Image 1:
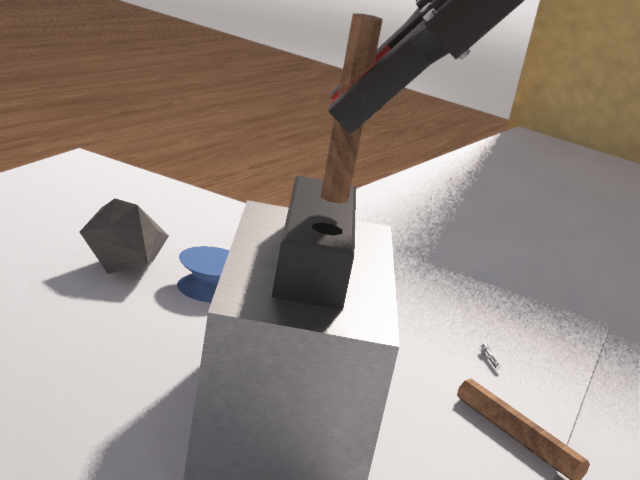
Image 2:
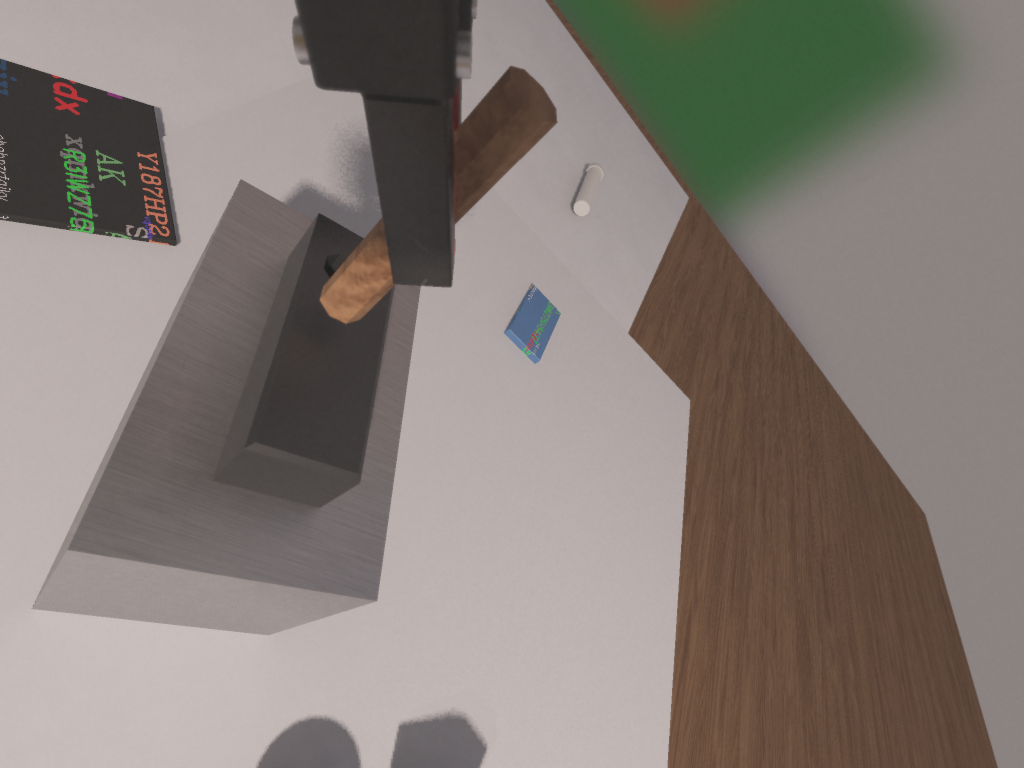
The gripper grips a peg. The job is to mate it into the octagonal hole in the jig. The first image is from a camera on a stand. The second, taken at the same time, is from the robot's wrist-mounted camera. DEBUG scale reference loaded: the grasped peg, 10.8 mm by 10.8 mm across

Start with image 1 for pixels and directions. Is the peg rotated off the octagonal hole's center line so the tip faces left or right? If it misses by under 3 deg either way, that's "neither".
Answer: neither
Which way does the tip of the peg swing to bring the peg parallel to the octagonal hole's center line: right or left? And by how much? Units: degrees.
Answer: Left, 0.6 deg
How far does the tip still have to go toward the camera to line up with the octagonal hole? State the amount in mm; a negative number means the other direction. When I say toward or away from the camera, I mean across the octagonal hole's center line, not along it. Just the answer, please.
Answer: +17
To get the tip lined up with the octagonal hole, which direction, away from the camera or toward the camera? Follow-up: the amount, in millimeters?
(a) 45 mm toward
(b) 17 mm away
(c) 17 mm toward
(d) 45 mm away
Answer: c
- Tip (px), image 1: [334, 197]
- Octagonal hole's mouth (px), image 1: [327, 228]
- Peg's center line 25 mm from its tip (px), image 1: [345, 135]
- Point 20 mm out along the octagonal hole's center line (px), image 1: [337, 178]
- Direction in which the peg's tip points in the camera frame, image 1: [-0.16, 0.91, 0.38]
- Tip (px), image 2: [341, 303]
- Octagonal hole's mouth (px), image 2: [344, 272]
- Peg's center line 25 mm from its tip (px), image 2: [395, 245]
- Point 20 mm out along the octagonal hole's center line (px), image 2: [381, 228]
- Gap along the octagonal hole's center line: 7 mm
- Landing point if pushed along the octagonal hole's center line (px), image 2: [329, 316]
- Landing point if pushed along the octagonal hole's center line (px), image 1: [331, 213]
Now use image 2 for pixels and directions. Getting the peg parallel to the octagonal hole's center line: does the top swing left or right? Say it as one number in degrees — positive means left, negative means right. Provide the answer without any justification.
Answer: +0.5
